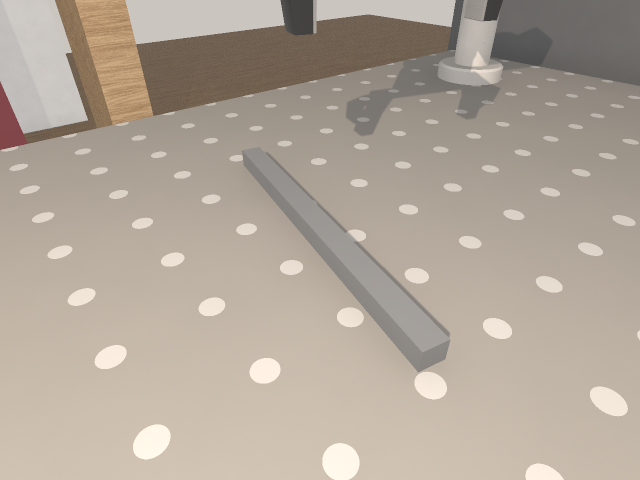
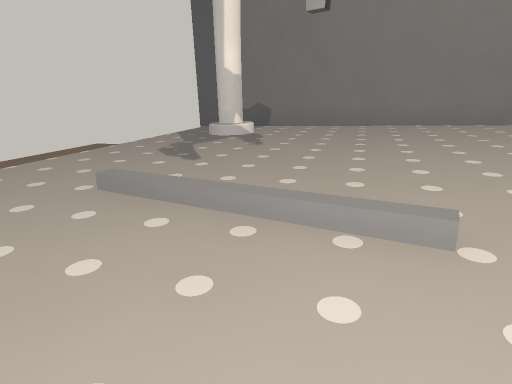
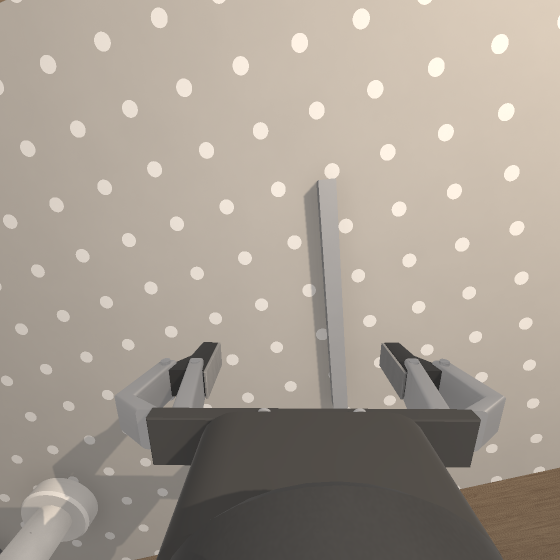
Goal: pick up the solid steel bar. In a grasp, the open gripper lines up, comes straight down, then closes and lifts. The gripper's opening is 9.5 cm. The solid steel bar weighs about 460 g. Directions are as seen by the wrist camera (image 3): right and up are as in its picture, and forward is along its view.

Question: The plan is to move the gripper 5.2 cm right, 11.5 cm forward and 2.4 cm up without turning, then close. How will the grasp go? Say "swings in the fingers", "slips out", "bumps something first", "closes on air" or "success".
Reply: success

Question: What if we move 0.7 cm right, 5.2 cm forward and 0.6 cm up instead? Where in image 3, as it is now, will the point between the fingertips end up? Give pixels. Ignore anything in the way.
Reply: (303, 327)

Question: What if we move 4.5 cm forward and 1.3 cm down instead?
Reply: (295, 353)

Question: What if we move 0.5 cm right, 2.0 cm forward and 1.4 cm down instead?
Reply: (305, 365)

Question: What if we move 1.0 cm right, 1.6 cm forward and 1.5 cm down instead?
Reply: (313, 370)
